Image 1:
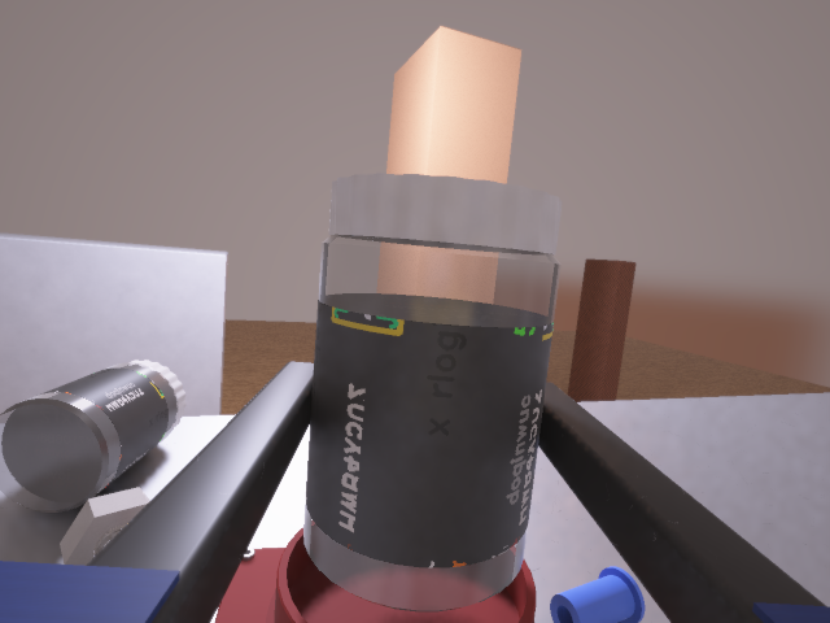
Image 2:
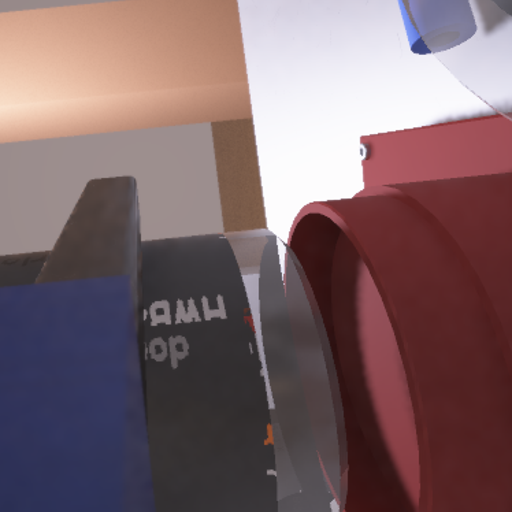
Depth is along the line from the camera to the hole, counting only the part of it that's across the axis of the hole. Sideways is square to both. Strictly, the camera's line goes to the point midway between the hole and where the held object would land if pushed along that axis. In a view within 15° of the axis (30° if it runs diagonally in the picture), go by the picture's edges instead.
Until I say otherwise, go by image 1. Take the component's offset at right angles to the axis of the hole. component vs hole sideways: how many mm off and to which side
0.8 mm, right
